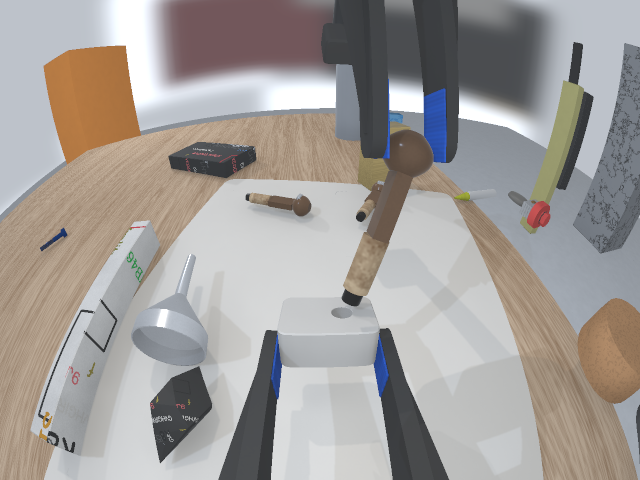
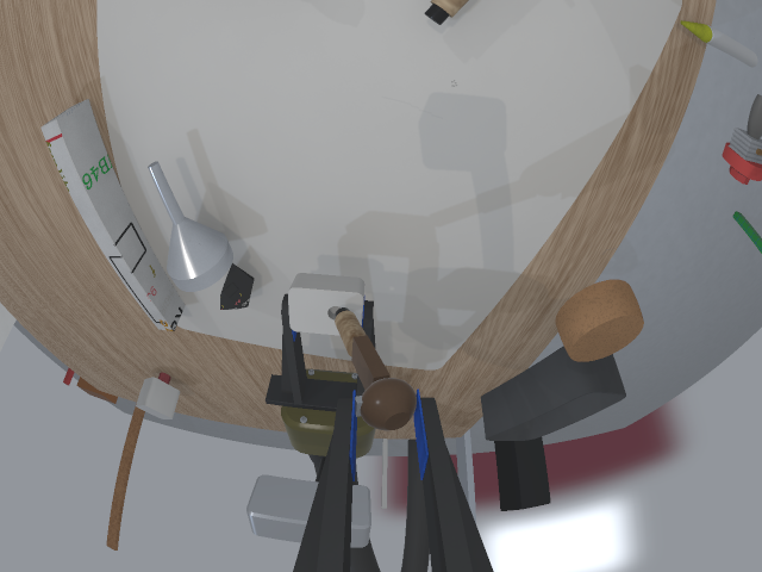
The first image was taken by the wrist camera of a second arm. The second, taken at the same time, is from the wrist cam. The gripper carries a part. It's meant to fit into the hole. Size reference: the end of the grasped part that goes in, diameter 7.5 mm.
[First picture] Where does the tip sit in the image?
x=350, y=301
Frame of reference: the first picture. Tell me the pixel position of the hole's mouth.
x=342, y=312
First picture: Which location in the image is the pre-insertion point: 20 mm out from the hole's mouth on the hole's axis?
x=343, y=263
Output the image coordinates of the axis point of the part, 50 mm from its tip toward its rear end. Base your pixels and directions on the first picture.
x=399, y=175
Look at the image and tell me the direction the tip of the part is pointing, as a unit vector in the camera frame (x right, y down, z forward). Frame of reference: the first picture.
[-0.32, 0.92, 0.23]
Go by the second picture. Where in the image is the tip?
x=342, y=314
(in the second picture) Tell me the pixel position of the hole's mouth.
x=336, y=313
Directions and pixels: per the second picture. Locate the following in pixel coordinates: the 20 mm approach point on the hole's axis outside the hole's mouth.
x=331, y=339
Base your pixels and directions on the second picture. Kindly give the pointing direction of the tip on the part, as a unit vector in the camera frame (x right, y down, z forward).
[-0.35, -0.43, 0.83]
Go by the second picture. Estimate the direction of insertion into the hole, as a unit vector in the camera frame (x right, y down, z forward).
[-0.02, -0.47, 0.88]
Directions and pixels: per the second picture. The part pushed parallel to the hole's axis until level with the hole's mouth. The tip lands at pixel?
x=343, y=310
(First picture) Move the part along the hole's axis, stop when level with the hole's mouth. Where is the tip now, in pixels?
x=349, y=308
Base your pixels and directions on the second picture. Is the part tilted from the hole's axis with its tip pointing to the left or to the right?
Left
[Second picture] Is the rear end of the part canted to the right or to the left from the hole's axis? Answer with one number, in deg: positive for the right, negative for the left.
+18.7
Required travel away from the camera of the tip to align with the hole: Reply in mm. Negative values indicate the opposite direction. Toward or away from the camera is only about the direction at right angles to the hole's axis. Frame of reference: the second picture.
+2.6
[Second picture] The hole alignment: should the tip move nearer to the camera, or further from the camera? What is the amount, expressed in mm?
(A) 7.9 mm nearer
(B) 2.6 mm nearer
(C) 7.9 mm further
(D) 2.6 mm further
D
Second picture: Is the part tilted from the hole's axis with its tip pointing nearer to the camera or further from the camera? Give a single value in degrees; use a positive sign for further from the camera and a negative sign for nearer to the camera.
+4.9
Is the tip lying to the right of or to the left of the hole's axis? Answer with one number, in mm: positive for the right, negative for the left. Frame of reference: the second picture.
+3.0
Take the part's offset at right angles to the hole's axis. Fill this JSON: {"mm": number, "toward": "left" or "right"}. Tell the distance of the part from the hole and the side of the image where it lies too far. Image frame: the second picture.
{"mm": 3.0, "toward": "right"}
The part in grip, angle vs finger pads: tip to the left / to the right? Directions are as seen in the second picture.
Left
